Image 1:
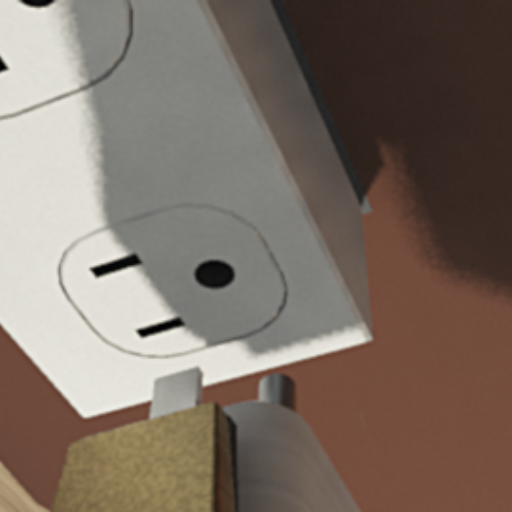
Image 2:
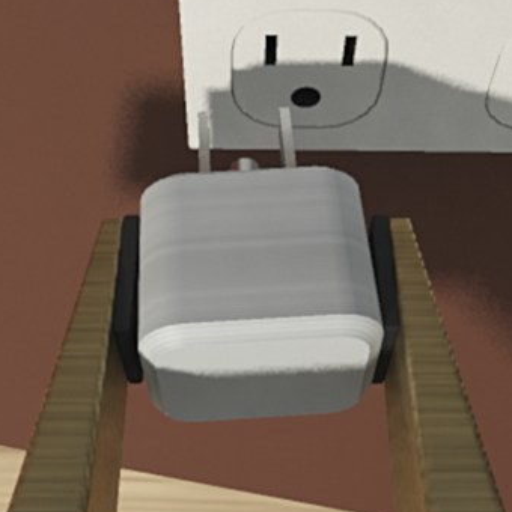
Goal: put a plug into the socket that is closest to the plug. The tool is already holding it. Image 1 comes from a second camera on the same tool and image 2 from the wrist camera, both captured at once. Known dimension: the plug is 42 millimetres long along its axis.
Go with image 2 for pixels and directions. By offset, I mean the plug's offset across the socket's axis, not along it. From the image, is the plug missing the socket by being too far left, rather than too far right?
Yes
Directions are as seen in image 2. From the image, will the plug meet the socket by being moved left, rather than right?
No
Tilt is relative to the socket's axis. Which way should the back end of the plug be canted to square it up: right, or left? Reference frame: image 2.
It should be canted left.
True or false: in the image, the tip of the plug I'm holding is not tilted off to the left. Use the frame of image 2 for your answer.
False
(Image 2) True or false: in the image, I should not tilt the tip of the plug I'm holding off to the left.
True
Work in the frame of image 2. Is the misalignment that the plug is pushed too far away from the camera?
Yes
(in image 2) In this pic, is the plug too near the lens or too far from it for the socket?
Too far
